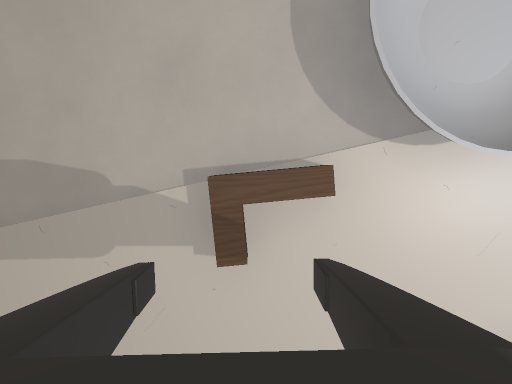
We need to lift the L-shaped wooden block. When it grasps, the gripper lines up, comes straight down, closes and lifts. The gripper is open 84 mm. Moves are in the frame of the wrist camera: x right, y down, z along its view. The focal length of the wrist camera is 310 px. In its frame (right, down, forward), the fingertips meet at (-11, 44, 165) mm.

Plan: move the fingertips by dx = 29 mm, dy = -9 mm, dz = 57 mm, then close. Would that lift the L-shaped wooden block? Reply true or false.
false

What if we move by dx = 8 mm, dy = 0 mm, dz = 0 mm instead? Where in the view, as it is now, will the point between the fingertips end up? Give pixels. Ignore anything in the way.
(248, 275)

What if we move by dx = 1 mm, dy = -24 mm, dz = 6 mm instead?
(236, 228)

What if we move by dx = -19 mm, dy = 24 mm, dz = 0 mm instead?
(198, 320)

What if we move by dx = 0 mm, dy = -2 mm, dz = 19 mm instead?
(236, 263)
